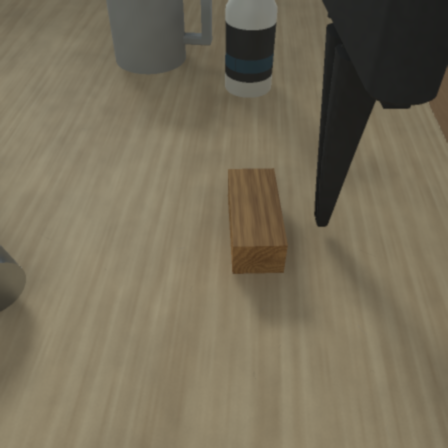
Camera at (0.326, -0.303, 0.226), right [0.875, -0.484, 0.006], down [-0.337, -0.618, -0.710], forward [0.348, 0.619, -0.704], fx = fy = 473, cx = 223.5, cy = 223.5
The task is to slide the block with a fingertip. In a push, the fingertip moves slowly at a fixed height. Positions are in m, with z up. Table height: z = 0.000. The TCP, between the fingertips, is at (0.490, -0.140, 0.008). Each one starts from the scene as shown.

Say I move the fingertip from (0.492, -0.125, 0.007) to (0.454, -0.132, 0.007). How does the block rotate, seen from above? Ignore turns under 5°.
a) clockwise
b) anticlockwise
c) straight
a

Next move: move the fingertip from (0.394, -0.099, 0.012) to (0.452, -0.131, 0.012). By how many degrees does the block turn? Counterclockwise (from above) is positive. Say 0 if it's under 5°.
26

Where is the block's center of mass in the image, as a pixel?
(254, 218)

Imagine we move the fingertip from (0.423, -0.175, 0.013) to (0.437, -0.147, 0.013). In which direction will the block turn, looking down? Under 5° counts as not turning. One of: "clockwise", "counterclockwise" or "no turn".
no turn

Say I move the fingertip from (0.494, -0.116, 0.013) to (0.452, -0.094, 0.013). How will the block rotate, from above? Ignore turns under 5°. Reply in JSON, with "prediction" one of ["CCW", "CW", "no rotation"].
{"prediction": "CCW"}

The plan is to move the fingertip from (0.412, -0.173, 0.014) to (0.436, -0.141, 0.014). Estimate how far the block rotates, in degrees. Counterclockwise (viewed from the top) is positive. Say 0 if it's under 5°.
0

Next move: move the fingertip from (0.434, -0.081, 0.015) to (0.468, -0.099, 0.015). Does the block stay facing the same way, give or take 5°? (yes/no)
no

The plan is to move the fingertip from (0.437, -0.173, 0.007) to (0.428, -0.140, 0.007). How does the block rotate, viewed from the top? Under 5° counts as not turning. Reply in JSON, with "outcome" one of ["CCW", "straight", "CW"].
{"outcome": "CW"}

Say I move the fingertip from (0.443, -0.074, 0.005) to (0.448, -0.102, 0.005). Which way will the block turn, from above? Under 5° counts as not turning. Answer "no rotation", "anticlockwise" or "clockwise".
clockwise

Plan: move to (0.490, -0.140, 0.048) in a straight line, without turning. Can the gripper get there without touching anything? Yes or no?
Yes

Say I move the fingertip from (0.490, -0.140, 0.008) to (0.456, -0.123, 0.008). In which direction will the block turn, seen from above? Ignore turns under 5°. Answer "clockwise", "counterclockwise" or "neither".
neither

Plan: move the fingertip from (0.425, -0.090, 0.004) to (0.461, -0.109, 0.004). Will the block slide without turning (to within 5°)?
No

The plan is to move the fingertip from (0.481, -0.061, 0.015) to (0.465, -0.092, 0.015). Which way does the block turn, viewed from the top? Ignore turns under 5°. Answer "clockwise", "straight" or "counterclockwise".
straight
